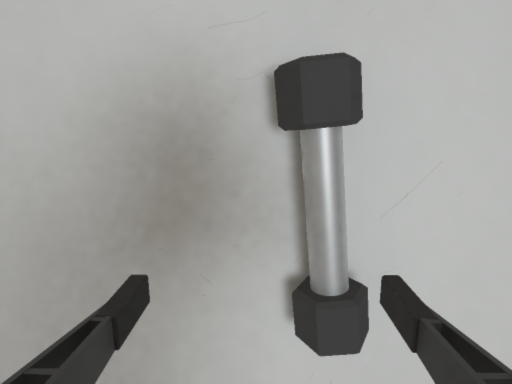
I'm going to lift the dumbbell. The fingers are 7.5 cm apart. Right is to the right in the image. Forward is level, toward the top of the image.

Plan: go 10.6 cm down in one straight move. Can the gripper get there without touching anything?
No
